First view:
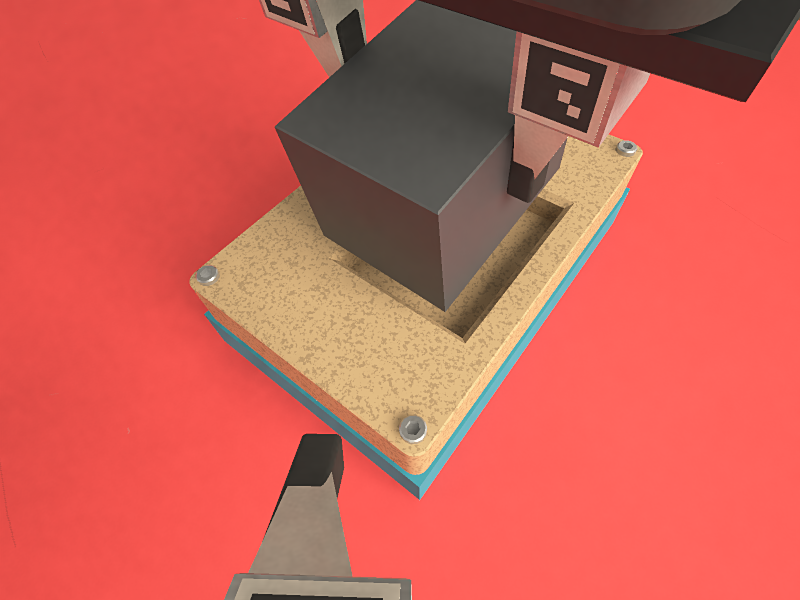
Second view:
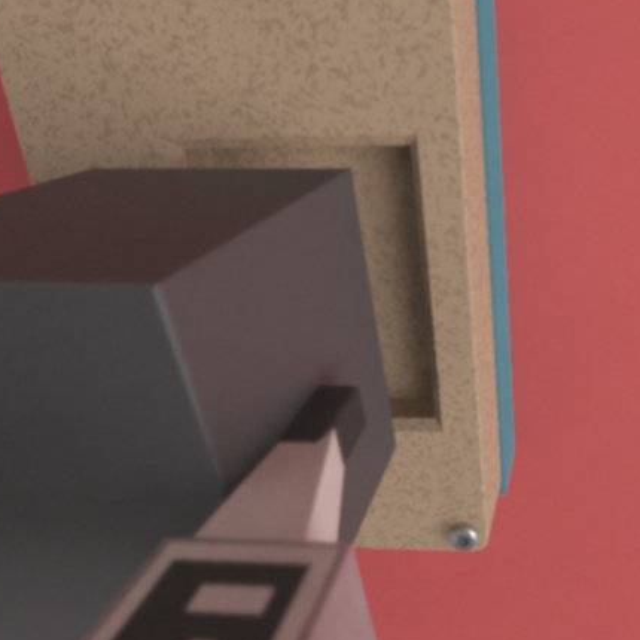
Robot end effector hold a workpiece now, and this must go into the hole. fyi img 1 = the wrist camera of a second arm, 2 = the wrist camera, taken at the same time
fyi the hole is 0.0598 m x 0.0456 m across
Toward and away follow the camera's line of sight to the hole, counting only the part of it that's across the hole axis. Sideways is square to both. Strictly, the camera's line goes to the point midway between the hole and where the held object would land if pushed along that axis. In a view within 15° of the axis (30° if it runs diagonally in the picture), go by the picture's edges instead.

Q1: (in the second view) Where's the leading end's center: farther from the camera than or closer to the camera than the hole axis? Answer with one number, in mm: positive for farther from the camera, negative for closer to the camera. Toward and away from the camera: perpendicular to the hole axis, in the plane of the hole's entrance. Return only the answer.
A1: 4.5

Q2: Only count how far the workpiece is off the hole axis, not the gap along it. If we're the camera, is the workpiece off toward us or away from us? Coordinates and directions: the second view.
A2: away from us

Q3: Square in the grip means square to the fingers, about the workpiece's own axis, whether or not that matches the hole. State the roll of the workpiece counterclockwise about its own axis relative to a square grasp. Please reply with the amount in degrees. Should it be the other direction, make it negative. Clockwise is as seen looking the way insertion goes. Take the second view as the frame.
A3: -1

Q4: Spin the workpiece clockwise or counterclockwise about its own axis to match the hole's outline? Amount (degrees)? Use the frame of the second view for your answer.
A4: Counterclockwise, 1°

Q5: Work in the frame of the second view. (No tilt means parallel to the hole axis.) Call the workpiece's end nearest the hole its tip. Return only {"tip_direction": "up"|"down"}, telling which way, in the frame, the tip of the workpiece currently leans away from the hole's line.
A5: {"tip_direction": "up"}

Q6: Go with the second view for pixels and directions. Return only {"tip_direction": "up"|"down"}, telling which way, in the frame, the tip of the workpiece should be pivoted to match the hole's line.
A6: {"tip_direction": "down"}

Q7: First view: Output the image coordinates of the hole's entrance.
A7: [454, 229]

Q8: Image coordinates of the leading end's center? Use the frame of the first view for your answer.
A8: [441, 202]

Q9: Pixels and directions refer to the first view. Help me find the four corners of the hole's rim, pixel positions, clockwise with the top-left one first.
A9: [337, 256], [448, 151], [565, 203], [462, 334]

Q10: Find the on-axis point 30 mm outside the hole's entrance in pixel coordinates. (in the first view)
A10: [461, 151]

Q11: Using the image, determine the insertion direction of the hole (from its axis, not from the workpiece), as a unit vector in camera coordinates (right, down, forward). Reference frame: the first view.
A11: [0.05, 0.55, 0.84]

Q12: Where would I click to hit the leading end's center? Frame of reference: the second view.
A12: [261, 320]

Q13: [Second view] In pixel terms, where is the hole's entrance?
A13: [312, 294]

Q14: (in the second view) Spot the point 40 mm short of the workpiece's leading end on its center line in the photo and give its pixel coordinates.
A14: [59, 502]

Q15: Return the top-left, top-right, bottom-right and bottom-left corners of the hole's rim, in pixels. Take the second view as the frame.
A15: [175, 149], [407, 145], [433, 424], [231, 420]

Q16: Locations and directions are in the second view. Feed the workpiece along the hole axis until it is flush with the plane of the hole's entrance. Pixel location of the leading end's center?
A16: [291, 300]

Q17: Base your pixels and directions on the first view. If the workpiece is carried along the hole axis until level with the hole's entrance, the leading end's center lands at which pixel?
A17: [440, 225]

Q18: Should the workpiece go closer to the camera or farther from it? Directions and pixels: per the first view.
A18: Closer
